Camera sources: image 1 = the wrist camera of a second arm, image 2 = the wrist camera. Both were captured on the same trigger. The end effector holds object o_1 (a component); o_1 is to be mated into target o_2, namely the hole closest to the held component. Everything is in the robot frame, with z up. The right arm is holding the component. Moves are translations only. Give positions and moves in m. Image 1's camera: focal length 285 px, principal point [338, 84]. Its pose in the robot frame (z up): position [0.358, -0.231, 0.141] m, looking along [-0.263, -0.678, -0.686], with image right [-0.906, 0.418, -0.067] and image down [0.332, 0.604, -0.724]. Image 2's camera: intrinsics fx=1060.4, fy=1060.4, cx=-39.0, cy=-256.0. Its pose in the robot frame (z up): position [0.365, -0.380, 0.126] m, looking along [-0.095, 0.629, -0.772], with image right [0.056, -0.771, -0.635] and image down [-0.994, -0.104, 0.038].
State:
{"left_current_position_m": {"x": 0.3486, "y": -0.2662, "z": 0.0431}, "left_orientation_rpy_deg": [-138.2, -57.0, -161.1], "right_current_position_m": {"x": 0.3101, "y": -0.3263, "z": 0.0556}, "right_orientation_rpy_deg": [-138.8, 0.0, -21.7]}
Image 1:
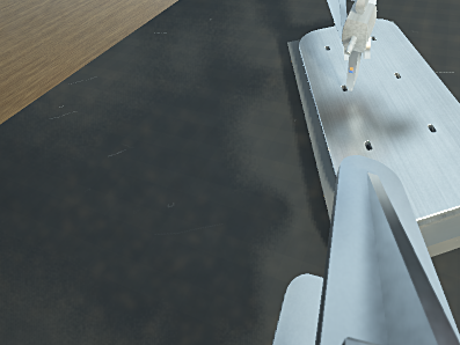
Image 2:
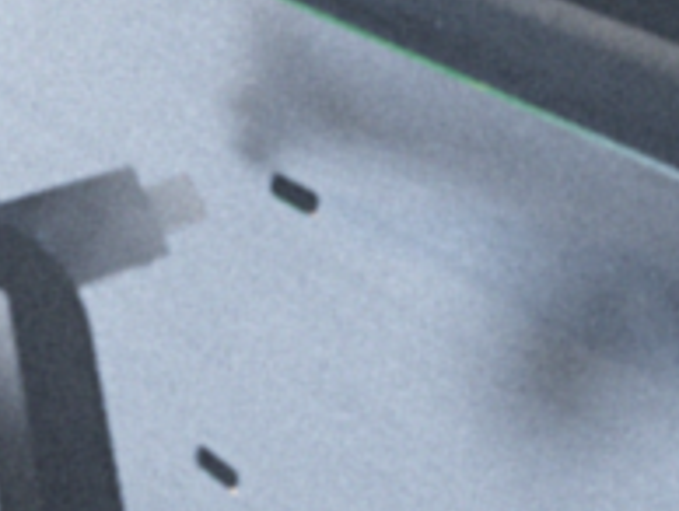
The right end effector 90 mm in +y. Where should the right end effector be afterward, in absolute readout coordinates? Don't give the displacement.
{"x": 0.3101, "y": -0.2363, "z": 0.0556}
